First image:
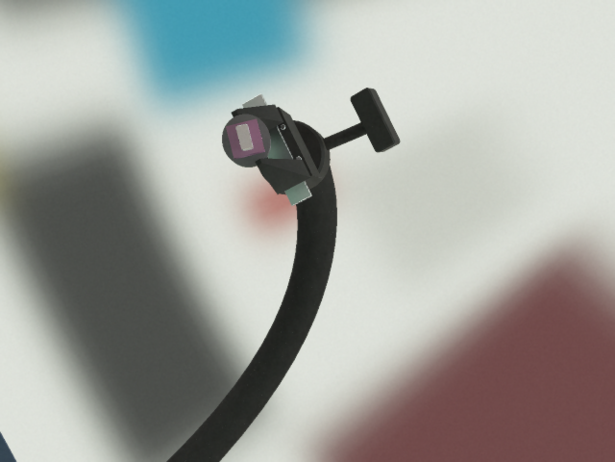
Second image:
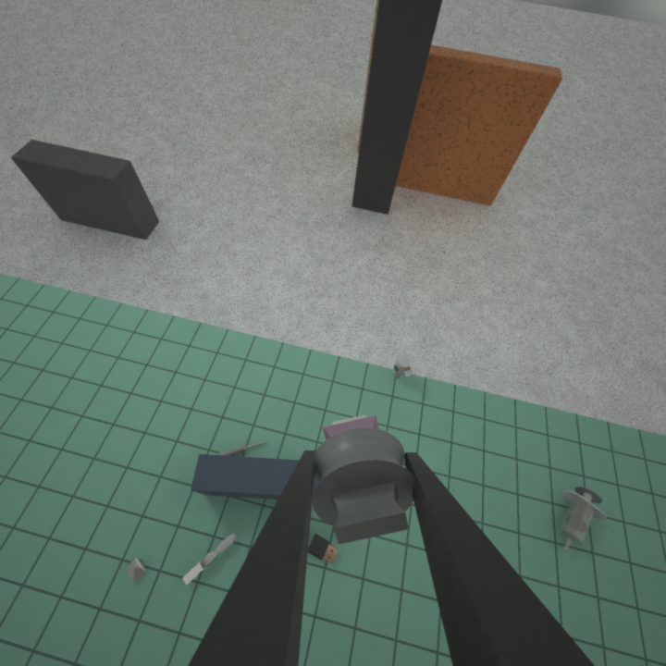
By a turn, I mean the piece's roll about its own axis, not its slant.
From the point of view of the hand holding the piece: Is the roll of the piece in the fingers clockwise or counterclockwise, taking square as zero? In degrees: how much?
Counterclockwise, 12°

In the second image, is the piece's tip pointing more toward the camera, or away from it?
Away

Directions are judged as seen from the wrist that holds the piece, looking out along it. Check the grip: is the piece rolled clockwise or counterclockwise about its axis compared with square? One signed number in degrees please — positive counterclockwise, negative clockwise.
+12

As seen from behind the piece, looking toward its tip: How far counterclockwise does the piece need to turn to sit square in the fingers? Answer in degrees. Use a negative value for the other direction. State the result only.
-12

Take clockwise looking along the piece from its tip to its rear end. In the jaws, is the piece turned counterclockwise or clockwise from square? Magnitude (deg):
Clockwise, 12°
